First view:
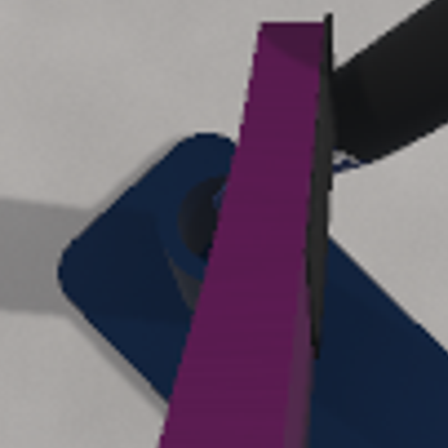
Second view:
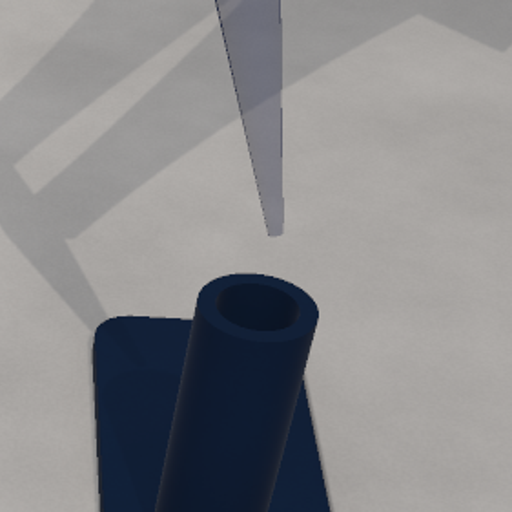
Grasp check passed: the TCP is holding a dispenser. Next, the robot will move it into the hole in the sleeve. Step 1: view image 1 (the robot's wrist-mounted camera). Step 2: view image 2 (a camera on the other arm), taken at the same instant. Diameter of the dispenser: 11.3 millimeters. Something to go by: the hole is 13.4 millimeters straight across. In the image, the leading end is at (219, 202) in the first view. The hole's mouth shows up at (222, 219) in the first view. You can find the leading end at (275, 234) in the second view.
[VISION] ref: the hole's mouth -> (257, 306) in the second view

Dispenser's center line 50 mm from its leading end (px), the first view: (370, 107)
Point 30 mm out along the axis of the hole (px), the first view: (215, 172)
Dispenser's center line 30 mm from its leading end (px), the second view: (253, 41)
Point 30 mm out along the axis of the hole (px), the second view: (296, 139)
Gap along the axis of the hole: 13.5 mm
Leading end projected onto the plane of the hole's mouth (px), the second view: (259, 305)
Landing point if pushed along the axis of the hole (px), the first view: (222, 221)

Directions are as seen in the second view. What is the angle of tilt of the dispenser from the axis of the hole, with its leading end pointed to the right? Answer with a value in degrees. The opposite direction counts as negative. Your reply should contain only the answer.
+18

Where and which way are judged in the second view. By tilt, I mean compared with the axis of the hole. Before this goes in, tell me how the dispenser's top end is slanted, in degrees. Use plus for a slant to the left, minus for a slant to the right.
+18°

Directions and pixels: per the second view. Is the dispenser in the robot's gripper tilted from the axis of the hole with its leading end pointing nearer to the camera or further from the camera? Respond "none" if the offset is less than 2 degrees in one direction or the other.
Nearer

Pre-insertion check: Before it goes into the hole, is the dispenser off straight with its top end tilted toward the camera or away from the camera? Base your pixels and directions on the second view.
Its top end is tilted 11° away from the camera.
